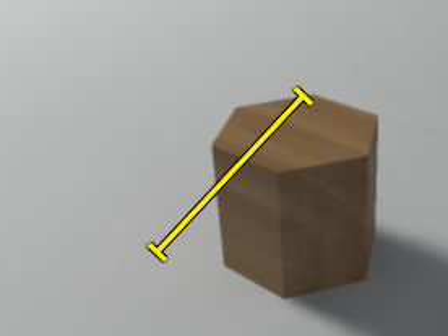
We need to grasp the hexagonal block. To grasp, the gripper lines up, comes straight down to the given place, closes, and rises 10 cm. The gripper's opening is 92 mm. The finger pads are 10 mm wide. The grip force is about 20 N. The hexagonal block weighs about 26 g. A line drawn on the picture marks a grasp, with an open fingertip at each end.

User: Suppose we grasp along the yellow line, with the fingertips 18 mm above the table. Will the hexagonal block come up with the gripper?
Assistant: No.
